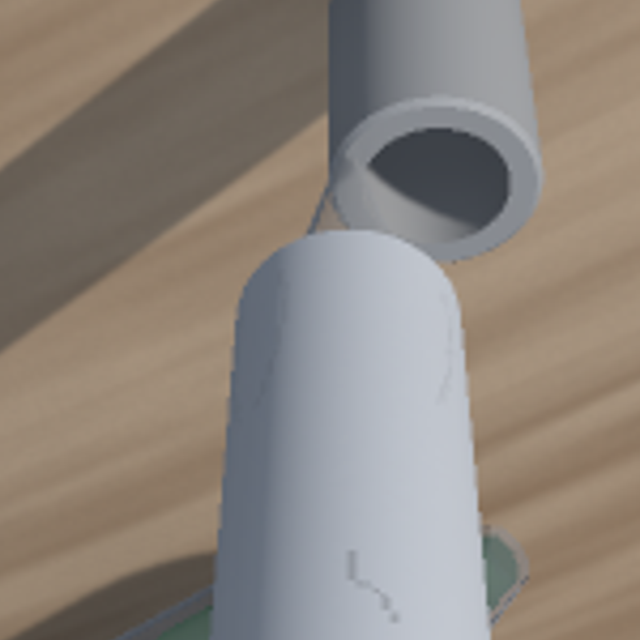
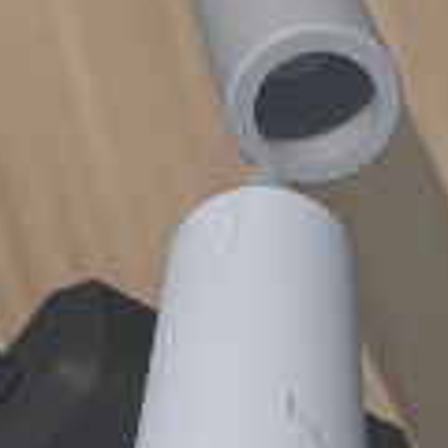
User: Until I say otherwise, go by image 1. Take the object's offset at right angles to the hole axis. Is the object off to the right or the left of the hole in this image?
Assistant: The left
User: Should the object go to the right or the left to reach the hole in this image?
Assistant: The right
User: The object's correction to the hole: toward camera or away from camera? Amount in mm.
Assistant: Away from camera, 2.0 mm.
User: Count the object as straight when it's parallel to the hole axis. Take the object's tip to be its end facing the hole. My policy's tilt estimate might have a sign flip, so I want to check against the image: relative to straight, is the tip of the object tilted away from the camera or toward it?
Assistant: The tip is tilted away from the camera.
